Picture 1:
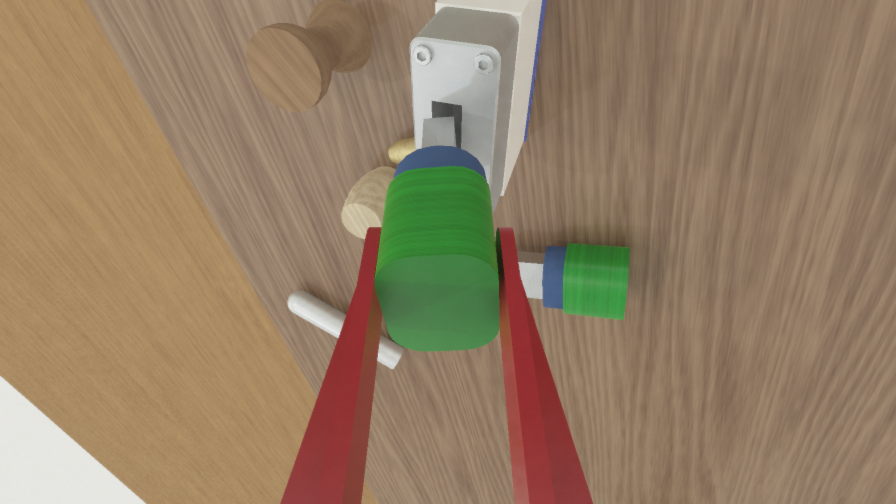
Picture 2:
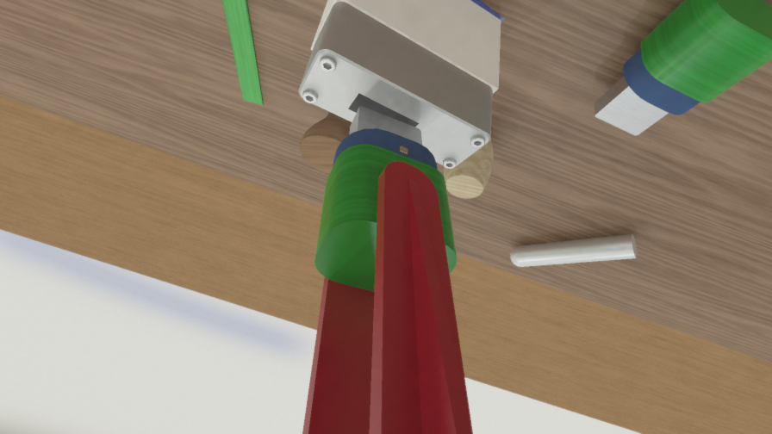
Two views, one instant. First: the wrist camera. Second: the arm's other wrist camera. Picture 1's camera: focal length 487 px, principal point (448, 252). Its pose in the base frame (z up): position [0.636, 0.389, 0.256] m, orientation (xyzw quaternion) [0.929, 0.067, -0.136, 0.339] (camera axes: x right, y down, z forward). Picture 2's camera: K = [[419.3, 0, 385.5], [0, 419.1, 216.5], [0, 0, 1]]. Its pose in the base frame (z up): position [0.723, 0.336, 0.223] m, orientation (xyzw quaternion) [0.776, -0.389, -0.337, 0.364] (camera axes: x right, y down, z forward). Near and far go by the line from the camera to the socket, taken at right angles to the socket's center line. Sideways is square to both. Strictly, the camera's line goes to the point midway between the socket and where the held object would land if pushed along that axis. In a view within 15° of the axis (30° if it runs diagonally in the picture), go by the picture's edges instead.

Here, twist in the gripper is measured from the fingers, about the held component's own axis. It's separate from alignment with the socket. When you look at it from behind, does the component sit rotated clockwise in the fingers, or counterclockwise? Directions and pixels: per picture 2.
counterclockwise
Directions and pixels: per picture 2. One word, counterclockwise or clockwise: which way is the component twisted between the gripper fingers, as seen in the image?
counterclockwise
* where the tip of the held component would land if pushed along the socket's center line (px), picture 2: (387, 118)
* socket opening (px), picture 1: (446, 138)
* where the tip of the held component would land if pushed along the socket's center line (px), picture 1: (446, 143)
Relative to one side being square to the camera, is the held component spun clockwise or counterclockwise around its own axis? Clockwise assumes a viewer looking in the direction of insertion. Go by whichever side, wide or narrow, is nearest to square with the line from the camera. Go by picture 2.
clockwise
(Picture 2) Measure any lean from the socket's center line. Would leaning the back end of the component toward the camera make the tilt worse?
Yes
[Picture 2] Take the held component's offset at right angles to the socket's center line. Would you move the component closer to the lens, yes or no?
Yes
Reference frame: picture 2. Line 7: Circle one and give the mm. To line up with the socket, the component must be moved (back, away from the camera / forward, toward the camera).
Forward, toward the camera, 1 mm
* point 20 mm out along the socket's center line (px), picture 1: (430, 167)
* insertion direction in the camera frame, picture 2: [0.15, -0.87, 0.47]
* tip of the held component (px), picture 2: (385, 126)
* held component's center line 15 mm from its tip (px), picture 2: (385, 146)
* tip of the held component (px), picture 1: (442, 149)
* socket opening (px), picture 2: (383, 116)
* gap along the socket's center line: 5 mm
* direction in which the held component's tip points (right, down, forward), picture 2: [0.00, -0.72, 0.69]
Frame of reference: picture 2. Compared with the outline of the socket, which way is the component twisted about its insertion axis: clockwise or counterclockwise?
It's twisted counterclockwise.
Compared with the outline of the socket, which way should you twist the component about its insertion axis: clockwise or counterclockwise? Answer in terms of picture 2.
Twist it clockwise.
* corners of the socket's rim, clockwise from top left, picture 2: (358, 93), (419, 123), (405, 136), (347, 108)
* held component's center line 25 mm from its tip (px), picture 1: (441, 190)
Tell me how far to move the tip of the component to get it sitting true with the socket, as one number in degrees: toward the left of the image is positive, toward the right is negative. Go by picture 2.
-6°
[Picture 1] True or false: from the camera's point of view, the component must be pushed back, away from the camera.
False
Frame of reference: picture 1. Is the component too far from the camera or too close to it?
Too far from the camera, by 2 mm.
